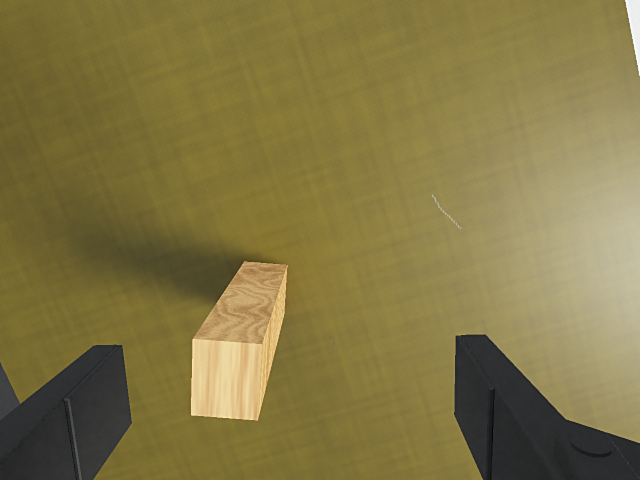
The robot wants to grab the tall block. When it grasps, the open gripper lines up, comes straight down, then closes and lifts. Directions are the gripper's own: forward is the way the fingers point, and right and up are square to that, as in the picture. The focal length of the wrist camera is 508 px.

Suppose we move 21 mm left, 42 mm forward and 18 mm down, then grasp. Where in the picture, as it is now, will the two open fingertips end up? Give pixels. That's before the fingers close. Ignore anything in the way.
(118, 375) and (347, 369)

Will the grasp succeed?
Yes

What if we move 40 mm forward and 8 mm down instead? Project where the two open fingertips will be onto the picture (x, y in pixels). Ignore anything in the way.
(184, 342) and (420, 336)

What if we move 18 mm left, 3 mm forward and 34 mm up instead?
(30, 227) and (365, 215)

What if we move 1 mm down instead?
(128, 390) and (454, 381)

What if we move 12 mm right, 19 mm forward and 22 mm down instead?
(214, 425) and (484, 418)
